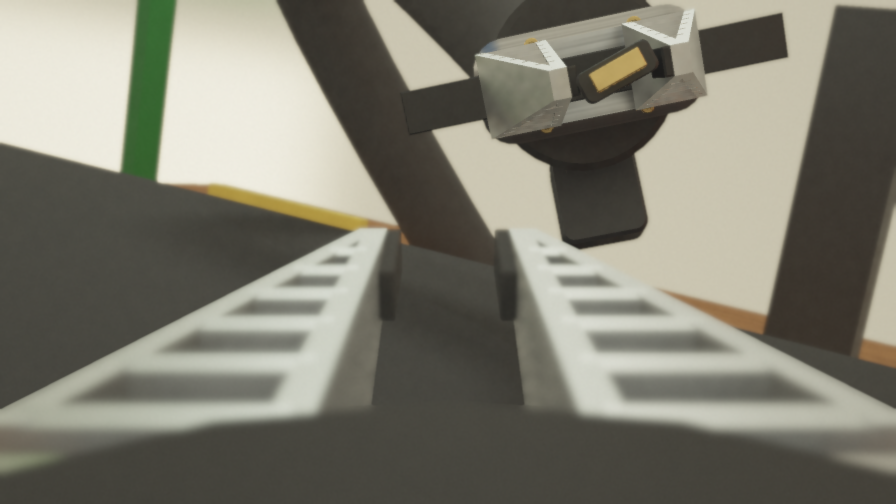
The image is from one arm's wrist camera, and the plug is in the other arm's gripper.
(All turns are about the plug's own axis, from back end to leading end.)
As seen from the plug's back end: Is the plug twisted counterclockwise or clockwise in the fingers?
Clockwise

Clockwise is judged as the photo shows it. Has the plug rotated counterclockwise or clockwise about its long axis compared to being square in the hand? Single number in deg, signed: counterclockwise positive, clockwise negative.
18

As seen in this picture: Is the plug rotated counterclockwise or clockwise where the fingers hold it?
Counterclockwise
